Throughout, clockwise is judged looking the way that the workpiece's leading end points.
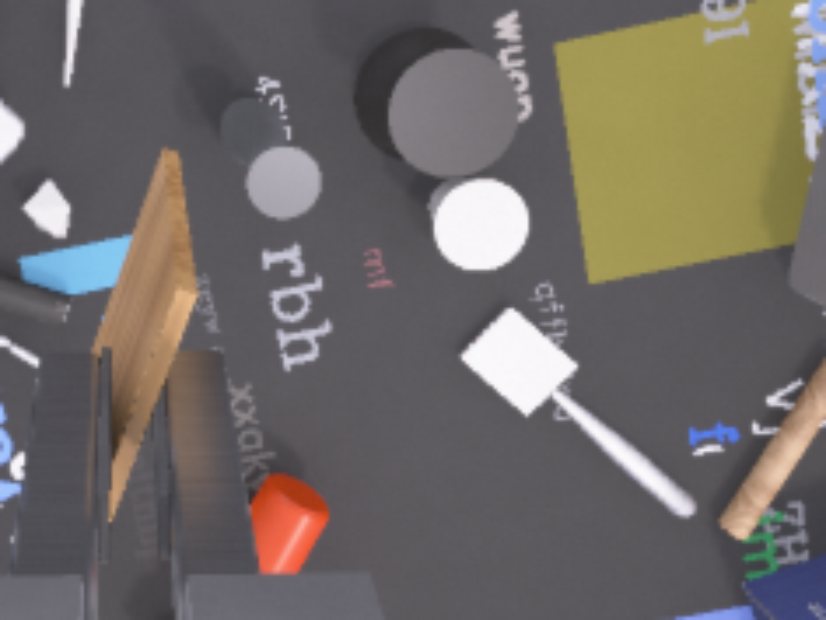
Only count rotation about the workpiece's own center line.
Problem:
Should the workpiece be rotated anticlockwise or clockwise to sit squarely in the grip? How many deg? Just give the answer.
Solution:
anticlockwise, 18.7°

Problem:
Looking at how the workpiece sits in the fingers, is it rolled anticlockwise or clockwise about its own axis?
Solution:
clockwise
